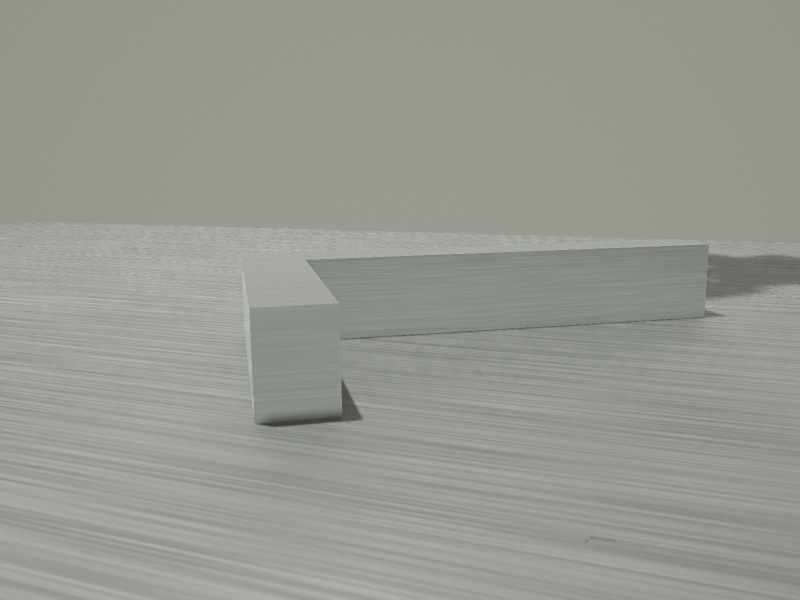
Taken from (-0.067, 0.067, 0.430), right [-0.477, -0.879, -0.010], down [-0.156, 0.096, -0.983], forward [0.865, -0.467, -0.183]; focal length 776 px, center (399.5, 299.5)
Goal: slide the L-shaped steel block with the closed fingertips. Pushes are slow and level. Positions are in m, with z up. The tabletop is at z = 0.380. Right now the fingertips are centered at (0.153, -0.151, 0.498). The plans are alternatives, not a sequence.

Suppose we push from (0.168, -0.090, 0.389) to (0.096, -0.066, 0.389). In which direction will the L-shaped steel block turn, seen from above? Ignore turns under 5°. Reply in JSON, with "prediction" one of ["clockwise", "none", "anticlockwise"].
{"prediction": "clockwise"}

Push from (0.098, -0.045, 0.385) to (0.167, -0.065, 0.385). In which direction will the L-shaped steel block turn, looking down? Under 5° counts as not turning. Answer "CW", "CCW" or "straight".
CCW

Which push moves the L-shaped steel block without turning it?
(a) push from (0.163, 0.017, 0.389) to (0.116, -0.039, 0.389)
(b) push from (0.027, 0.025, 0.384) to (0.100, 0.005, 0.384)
(a)

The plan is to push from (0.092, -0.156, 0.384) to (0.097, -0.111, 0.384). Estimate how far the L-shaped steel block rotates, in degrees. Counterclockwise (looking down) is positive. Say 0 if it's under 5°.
0
